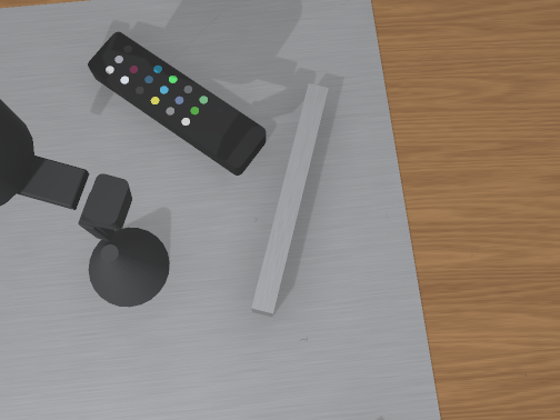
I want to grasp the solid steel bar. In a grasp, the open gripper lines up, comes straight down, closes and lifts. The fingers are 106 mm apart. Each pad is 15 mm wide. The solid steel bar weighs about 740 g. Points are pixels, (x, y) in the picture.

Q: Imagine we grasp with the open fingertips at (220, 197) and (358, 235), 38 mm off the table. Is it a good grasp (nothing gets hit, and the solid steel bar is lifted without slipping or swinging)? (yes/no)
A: no
